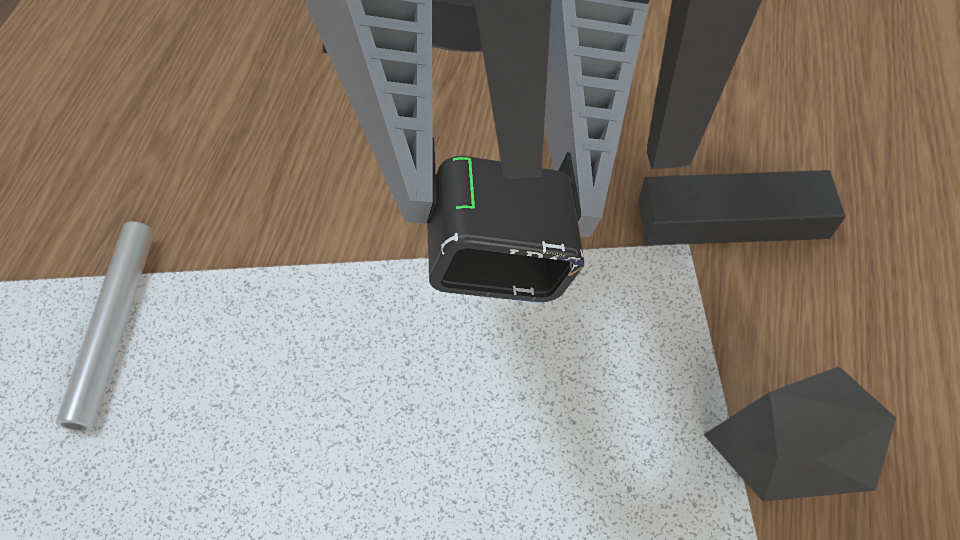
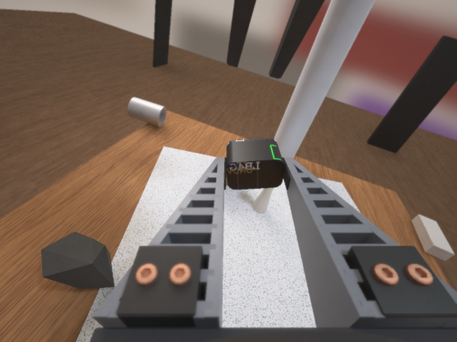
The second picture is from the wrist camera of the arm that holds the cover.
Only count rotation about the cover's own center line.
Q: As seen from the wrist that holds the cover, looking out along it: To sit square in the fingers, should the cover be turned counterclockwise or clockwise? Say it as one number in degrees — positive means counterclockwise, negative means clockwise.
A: -4.4
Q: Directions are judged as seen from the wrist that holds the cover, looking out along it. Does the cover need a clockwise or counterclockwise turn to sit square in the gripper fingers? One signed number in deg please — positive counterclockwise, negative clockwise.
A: -4.4
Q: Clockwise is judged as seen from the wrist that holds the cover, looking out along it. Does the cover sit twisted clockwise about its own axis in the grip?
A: No
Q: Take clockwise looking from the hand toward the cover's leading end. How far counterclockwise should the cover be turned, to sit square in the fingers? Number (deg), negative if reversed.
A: -4.4
